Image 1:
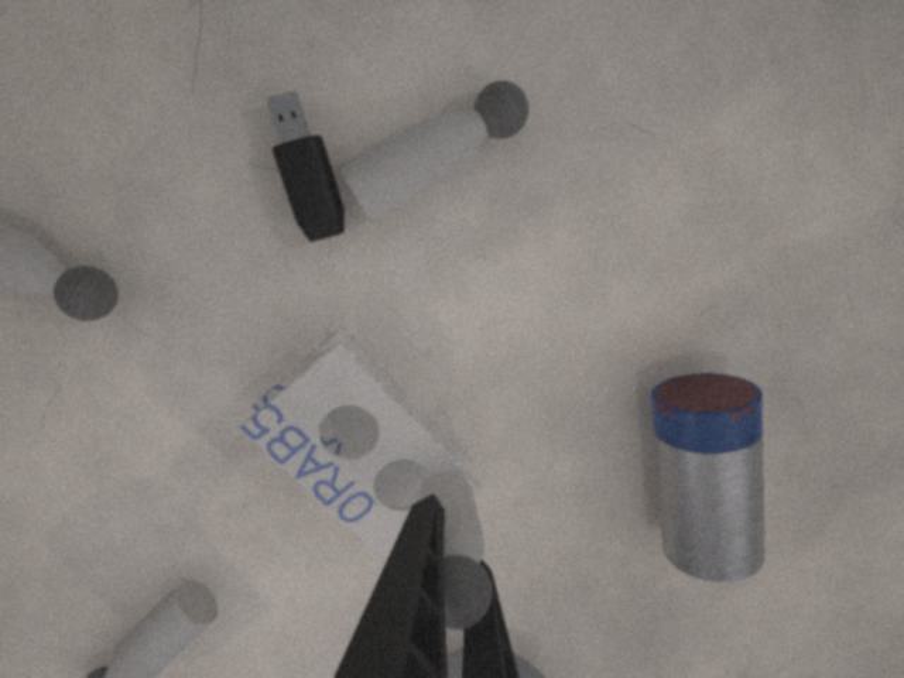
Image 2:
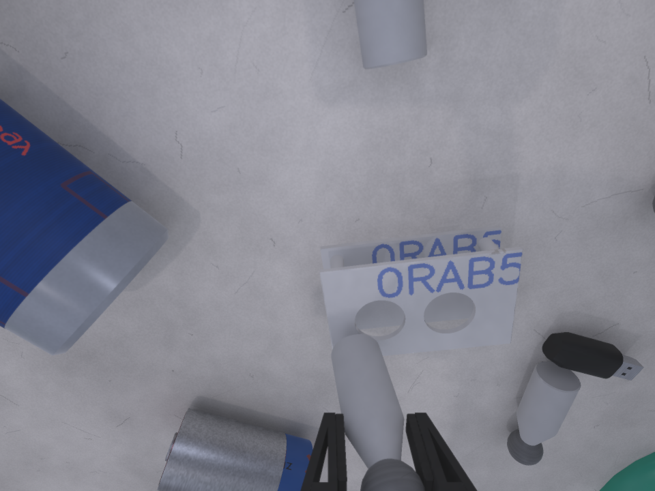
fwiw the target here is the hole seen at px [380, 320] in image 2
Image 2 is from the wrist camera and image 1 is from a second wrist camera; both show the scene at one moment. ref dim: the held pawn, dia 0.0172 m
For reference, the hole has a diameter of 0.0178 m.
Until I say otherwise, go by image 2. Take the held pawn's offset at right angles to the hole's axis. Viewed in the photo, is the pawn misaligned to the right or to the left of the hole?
Left

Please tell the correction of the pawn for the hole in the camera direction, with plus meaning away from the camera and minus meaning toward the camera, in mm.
-8.0 mm

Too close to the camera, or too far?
Too far.

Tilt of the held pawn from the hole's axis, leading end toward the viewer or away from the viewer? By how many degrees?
Toward, 1 degree

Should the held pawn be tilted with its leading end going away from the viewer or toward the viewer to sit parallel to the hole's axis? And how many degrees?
Away, 1 degree

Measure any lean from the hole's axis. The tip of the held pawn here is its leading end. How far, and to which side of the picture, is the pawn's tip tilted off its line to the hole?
7° to the left

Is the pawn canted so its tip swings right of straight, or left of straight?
Left

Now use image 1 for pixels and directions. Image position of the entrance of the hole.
(402, 485)

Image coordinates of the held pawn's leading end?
(445, 498)

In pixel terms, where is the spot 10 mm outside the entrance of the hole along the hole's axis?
(404, 502)

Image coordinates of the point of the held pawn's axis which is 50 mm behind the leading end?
(457, 597)

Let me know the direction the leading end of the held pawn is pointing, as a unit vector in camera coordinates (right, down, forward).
[-0.07, -0.17, 0.98]

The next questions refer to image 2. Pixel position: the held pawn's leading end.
(355, 352)

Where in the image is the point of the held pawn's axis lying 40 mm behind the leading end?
(384, 464)

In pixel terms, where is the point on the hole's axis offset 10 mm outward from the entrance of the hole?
(383, 340)

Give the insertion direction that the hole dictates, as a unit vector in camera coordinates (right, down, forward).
[0.00, -0.46, 0.89]

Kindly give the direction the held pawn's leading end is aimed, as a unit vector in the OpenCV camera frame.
[-0.12, -0.46, 0.88]

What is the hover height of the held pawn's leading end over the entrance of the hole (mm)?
5.4 mm

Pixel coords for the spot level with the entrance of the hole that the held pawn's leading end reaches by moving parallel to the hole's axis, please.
(354, 341)

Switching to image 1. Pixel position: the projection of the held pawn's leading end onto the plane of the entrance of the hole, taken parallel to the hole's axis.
(443, 488)

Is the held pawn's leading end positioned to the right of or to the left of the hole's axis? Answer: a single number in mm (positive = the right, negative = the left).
+12.3
